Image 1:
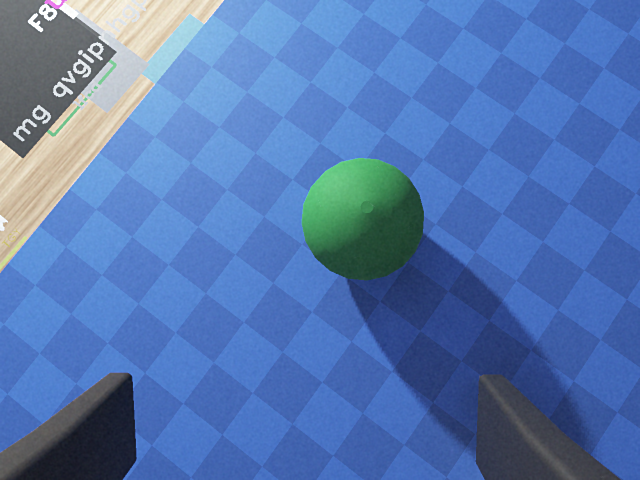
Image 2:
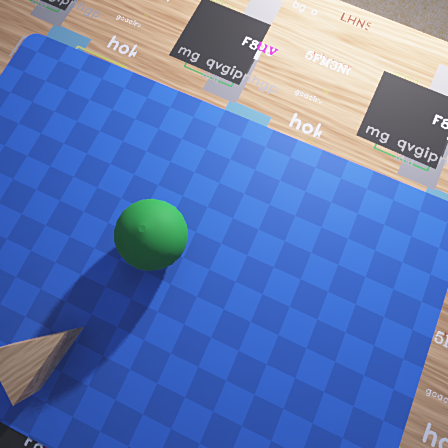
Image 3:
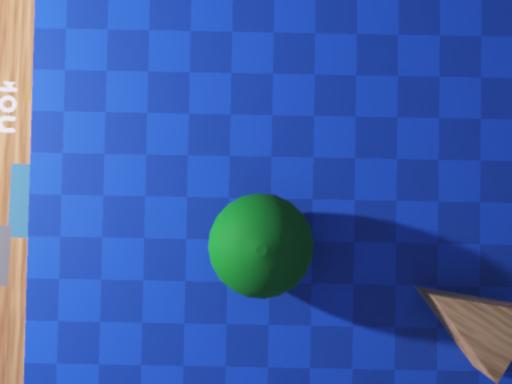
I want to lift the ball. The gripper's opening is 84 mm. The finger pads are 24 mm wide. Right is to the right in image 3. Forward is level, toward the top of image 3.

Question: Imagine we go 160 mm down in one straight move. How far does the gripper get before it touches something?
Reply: All the way
